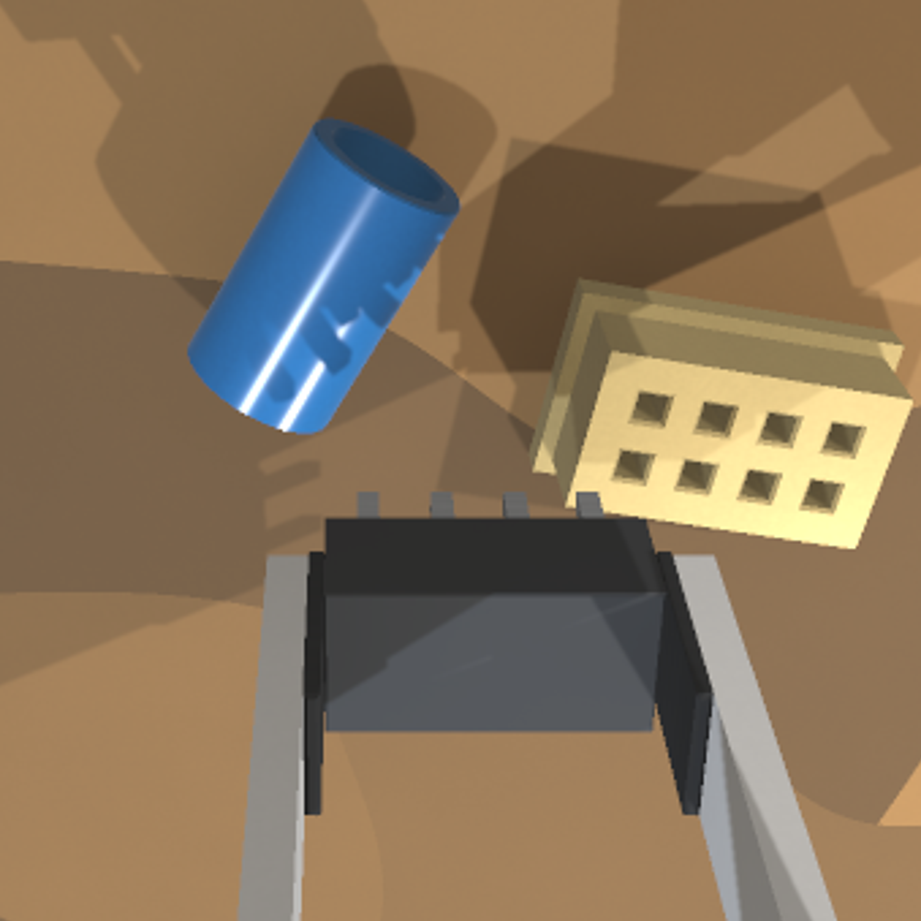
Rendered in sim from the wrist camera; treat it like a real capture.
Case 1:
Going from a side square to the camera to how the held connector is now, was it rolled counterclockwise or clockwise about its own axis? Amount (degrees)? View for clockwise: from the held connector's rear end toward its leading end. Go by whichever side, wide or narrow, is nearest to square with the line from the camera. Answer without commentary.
7° clockwise
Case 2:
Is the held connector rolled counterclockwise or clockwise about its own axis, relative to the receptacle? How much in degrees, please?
11° counterclockwise
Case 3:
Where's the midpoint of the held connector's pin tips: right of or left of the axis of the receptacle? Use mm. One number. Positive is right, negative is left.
-31.1
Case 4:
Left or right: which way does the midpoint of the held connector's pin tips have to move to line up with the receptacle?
right
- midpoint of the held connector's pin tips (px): [476, 531]
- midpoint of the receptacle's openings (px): [737, 453]
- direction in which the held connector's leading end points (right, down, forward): [0.00, -0.46, 0.89]
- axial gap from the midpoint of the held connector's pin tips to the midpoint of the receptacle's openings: 15.7 mm
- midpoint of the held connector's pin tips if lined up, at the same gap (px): [771, 524]
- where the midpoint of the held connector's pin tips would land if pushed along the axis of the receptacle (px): [462, 460]
